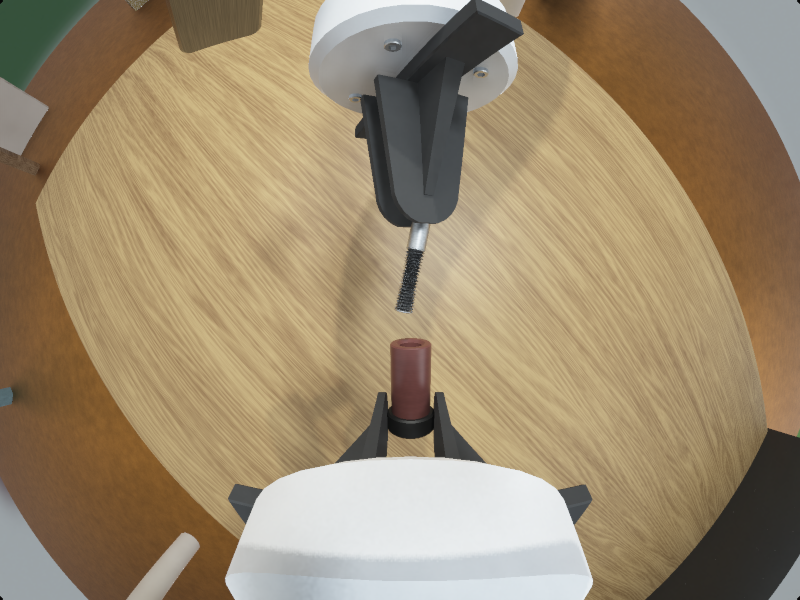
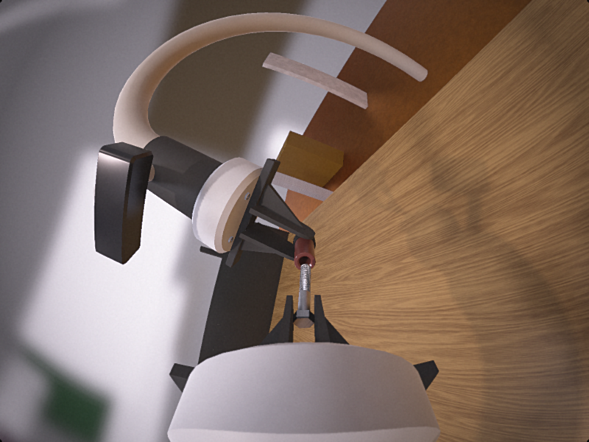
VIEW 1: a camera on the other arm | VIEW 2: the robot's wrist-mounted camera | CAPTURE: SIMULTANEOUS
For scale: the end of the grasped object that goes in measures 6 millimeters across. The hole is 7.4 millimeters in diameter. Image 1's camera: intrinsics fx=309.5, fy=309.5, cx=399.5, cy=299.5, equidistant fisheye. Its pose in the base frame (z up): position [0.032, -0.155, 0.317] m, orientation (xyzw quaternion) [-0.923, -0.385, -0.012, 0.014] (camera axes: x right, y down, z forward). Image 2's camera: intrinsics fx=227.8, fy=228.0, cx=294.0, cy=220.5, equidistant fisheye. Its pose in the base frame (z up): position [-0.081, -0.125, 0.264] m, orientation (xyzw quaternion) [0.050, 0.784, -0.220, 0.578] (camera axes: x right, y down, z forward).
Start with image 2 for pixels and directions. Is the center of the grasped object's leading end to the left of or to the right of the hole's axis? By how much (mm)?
right, 0.5 mm
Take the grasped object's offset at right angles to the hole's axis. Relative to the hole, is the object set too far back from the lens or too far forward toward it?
Too far forward toward the lens, 2.3 mm.
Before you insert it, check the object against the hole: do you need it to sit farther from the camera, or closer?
Farther
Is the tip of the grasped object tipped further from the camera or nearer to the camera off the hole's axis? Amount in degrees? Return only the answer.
nearer, 12.0°
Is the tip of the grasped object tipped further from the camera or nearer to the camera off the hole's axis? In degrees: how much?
nearer, 12.0°
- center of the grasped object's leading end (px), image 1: (403, 311)
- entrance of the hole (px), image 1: (410, 342)
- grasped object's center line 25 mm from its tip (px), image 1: (419, 231)
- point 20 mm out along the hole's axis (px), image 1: (410, 279)
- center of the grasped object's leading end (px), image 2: (305, 267)
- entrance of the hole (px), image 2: (304, 262)
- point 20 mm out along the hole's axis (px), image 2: (305, 281)
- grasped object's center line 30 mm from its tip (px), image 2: (304, 311)
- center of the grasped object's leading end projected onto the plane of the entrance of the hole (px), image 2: (305, 258)
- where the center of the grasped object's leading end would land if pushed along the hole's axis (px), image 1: (403, 343)
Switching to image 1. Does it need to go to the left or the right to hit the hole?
right
